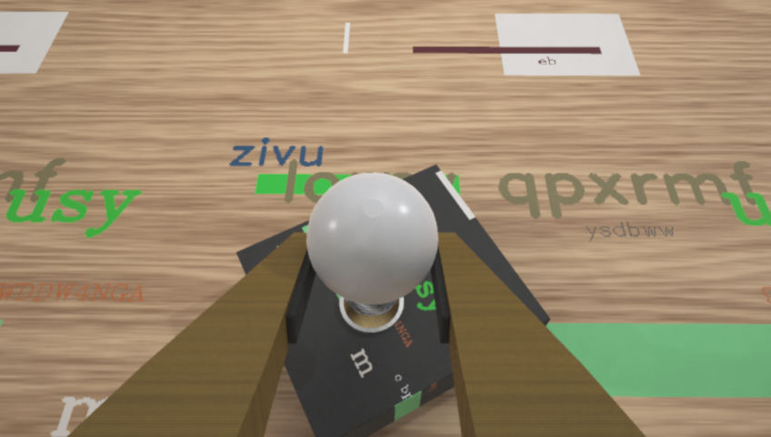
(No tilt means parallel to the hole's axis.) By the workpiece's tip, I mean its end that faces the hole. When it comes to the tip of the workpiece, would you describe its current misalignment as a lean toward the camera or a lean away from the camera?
Away
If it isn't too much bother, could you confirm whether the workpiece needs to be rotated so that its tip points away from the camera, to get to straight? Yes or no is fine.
No
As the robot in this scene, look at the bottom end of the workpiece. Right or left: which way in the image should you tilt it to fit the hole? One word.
right
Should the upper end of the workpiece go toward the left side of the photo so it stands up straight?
Yes
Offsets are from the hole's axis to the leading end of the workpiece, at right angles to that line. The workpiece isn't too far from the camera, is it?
No, it isn't.
